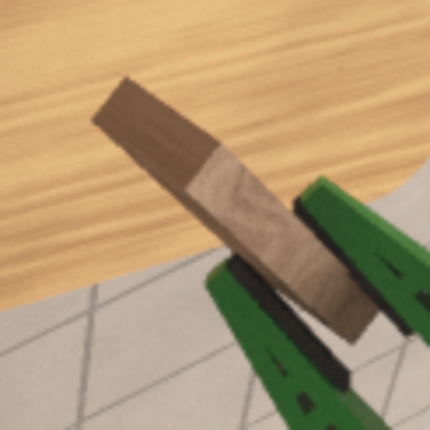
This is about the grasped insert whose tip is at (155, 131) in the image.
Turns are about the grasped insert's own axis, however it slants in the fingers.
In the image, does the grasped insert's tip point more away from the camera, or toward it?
toward

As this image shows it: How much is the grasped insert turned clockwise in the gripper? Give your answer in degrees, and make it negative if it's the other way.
-16
